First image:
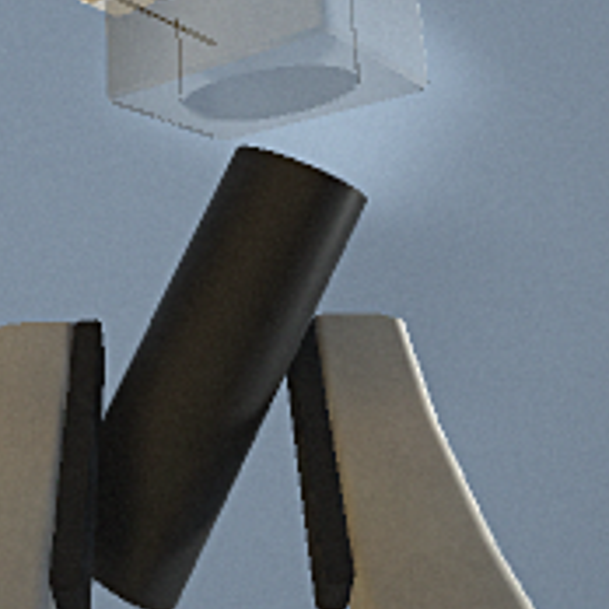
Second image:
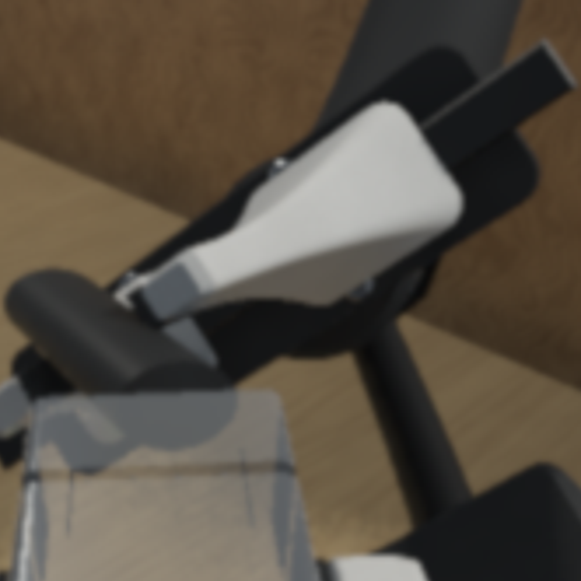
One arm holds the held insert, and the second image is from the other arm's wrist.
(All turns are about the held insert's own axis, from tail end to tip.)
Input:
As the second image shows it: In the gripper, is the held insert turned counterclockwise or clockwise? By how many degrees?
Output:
counterclockwise, 27 degrees

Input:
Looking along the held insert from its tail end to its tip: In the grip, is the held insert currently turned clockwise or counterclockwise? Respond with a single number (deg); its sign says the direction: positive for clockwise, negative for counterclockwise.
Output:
+27
